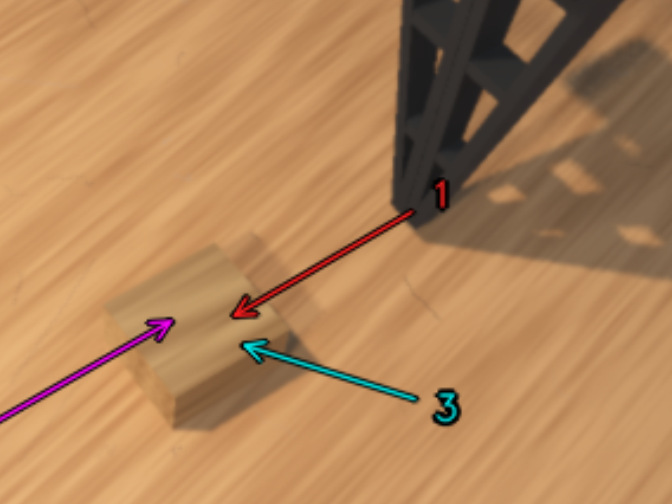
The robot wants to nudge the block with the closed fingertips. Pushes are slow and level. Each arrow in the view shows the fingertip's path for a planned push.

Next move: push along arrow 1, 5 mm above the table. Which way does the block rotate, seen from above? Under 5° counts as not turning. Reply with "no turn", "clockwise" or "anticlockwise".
no turn
